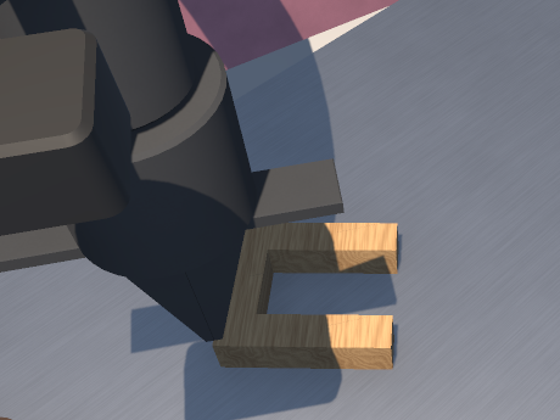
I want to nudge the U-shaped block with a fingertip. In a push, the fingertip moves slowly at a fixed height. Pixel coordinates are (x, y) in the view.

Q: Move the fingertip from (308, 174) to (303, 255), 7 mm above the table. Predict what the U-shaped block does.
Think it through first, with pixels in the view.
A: In the view, it goes mostly down.
The center of mass is at (299, 292). Projected to the push's height, it's at (300, 296).
The push's line passes through the center of mass.
Pushing down, through the center of mass, slides it with almost no turn.
Answer: It slides along with almost no turn.
